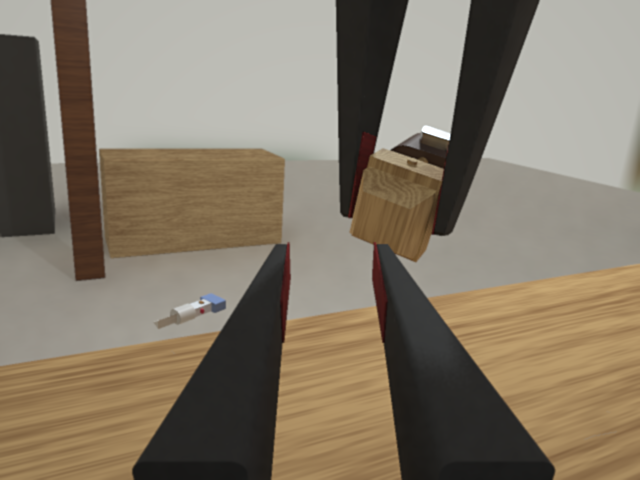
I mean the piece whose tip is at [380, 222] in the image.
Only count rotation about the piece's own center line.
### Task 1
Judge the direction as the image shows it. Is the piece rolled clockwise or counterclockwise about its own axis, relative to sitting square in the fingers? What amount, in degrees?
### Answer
11° clockwise
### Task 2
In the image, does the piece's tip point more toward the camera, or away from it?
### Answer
Toward
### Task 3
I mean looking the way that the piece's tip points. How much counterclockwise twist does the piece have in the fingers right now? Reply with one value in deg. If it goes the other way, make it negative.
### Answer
11
